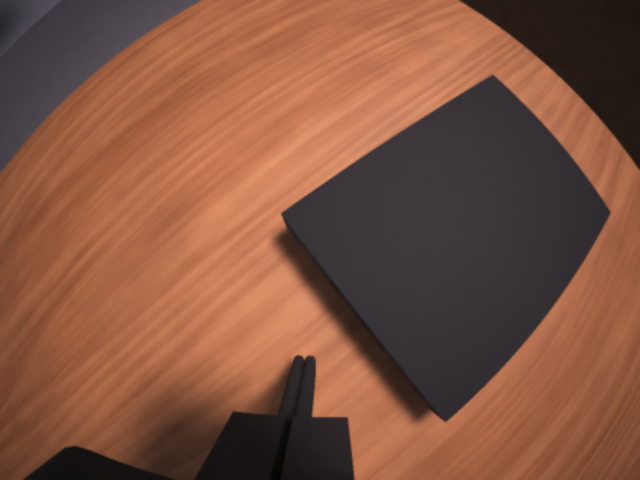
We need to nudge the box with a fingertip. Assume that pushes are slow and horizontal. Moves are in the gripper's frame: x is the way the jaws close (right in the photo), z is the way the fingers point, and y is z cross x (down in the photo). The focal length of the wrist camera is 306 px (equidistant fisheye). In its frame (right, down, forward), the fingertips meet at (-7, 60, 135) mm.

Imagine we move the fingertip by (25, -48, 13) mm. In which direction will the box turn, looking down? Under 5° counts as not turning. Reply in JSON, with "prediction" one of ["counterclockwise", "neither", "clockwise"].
{"prediction": "clockwise"}

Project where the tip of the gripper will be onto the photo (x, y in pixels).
(358, 265)

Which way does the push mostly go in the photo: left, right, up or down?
up

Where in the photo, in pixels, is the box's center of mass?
(482, 216)

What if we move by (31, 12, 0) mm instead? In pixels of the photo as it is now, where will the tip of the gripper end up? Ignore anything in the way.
(368, 389)

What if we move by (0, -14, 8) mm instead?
(305, 334)

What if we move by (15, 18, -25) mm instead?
(337, 430)
